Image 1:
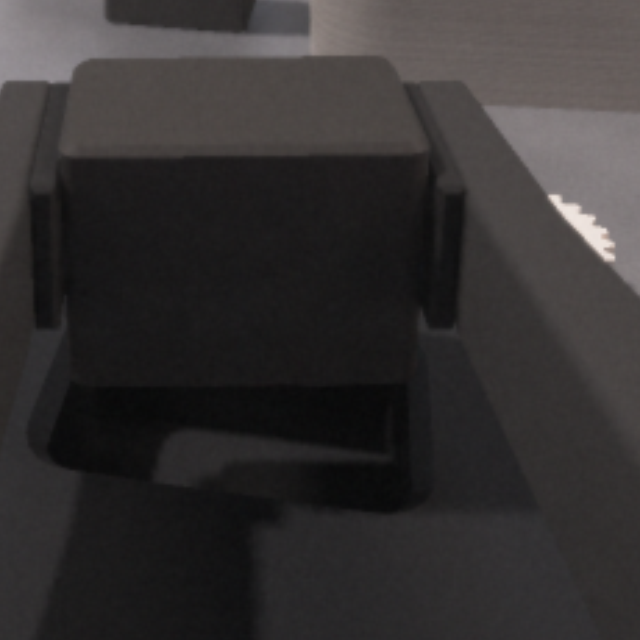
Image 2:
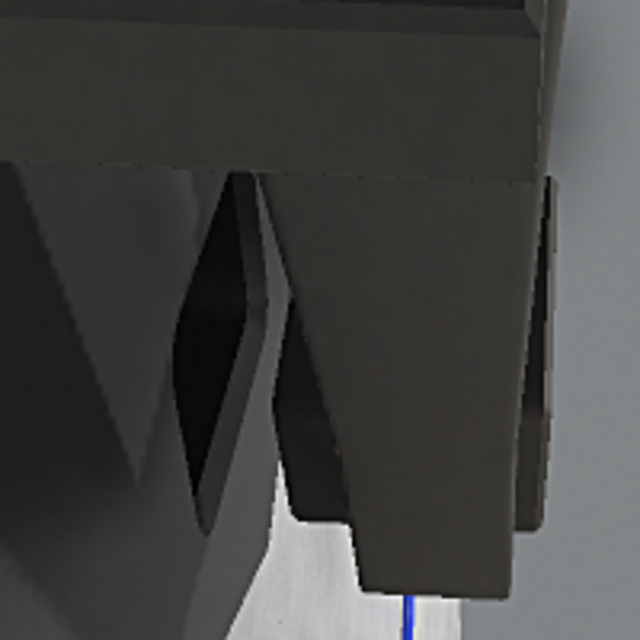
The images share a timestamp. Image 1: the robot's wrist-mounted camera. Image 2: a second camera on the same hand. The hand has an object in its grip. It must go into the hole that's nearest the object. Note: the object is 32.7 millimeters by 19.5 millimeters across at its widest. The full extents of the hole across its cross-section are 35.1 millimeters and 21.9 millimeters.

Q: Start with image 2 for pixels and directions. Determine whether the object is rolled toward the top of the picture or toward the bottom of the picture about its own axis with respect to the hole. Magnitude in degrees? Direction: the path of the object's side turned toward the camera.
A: Down, 10°
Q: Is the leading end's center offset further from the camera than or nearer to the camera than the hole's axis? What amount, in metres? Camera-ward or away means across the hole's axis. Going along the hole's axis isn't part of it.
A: Further, 0.001 m
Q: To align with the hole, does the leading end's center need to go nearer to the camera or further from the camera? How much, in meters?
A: Nearer, 0.001 m
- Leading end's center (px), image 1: (237,323)
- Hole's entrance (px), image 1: (234,391)
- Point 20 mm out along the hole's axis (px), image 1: (238,219)
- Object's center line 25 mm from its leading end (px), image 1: (238,97)
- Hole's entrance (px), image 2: (227,331)
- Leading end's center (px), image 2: (301,341)
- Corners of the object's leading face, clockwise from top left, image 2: (312,167), (326,290), (291,519), (271,405)
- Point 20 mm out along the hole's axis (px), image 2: (425,340)
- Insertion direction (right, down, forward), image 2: [-1.00, -0.05, 0.04]
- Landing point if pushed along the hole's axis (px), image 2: (228,338)
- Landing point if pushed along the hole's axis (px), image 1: (235,385)
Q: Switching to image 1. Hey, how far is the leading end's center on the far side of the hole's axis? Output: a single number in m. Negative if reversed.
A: 0.001
